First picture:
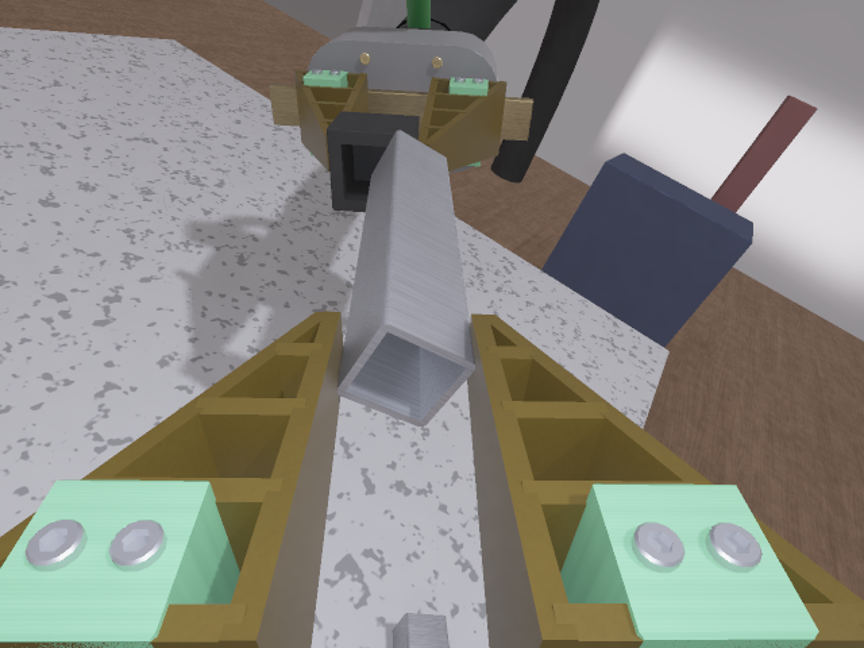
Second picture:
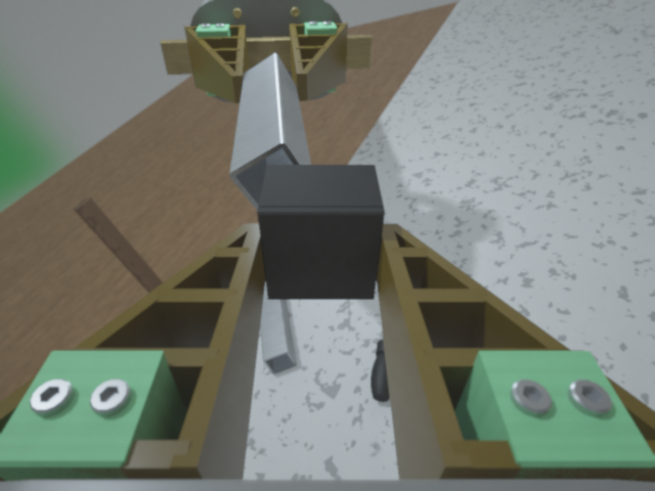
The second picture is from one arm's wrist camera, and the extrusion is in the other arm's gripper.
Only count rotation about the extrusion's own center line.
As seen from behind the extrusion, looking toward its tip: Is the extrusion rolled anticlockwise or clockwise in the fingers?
Clockwise

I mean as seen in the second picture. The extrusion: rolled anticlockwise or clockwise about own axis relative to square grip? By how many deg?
Anticlockwise, 29°

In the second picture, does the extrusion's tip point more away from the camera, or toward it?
Toward
